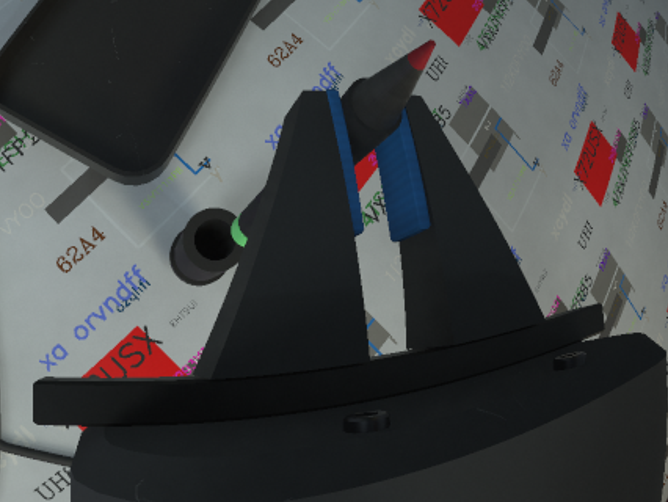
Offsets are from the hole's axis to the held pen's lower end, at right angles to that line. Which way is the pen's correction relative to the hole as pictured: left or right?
Left

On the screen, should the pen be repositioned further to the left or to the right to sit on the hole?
It should be repositioned further to the left.

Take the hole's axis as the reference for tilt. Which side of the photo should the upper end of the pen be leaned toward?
The left.

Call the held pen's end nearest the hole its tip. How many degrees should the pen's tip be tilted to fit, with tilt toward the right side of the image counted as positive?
3.8°

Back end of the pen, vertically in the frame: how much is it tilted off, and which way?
3.9°, up

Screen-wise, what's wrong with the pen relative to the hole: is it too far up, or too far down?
It's too far down on the screen.

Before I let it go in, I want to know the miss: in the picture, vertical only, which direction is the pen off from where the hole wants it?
Down

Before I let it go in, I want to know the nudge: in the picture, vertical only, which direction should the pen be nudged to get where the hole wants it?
Up
